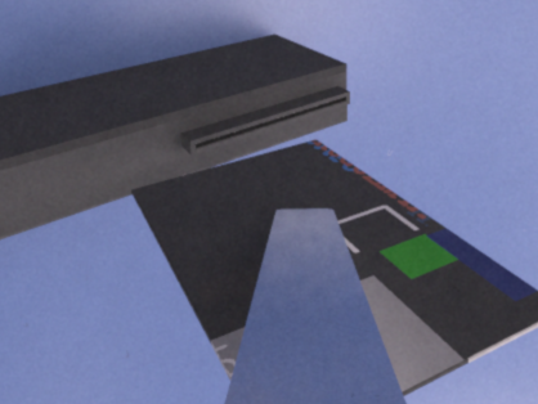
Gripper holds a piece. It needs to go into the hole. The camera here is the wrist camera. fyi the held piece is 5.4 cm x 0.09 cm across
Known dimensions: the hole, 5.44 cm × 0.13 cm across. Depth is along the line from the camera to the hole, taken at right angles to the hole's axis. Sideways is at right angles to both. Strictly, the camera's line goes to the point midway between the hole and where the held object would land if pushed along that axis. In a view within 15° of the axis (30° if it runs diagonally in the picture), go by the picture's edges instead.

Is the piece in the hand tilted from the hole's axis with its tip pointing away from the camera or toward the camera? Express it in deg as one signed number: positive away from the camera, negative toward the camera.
8.0
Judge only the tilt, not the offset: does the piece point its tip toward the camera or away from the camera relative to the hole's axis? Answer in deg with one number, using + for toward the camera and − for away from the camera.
-8.0
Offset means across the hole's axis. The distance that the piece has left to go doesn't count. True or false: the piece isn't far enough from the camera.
True
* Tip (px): [229, 164]
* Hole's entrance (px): [277, 120]
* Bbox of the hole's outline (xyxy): [198, 97, 344, 147]
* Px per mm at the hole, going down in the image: 3.3
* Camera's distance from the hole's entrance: 18.5 cm
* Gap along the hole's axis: 9.7 mm
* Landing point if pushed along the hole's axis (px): [213, 150]
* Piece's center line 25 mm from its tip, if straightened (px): [279, 205]
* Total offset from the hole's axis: 22.1 mm
